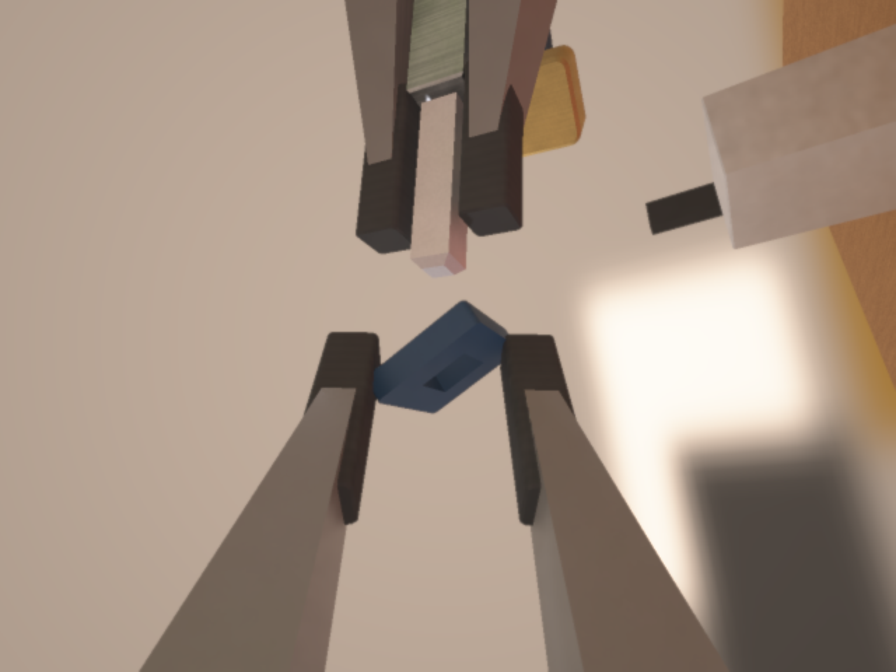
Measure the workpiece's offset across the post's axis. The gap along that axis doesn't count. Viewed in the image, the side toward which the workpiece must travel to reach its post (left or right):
Left
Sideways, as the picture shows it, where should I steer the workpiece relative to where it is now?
Further left
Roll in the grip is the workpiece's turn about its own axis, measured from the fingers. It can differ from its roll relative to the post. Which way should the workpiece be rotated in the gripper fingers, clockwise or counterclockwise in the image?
Clockwise
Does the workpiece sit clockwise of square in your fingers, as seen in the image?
No
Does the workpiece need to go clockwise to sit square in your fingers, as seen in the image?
Yes
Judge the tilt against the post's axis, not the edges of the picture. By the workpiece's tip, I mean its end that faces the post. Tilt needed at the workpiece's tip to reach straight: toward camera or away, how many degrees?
Toward, 14°
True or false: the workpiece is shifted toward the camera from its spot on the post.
False
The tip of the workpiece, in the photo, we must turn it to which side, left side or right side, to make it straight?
right
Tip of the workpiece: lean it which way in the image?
Right
